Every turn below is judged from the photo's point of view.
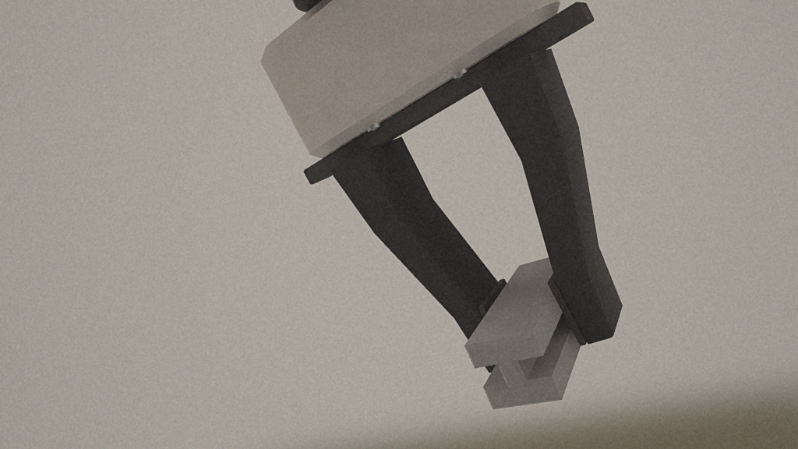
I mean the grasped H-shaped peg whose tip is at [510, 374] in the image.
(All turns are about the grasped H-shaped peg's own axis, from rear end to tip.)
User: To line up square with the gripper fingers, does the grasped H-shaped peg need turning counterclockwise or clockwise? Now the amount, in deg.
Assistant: Counterclockwise, 6 degrees
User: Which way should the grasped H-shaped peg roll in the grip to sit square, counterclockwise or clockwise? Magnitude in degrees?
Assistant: Counterclockwise, 6 degrees
